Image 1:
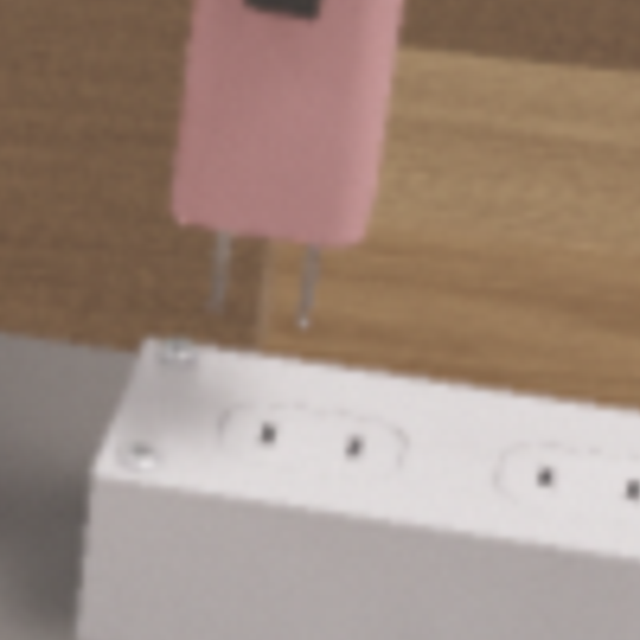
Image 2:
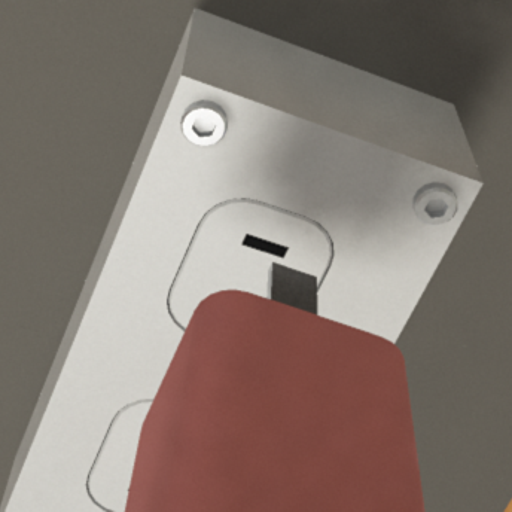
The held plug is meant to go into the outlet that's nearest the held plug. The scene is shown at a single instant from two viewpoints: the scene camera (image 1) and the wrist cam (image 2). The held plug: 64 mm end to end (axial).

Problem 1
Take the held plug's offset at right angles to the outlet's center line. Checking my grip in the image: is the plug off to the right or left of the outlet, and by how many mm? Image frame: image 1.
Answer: Left, 9.6 mm
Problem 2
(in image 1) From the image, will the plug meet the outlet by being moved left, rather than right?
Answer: No
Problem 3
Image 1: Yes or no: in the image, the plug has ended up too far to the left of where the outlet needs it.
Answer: Yes
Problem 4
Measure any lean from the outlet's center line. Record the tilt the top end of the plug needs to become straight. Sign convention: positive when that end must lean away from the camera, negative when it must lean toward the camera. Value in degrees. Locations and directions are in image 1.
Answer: 2°
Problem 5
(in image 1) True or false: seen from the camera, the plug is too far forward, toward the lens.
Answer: False
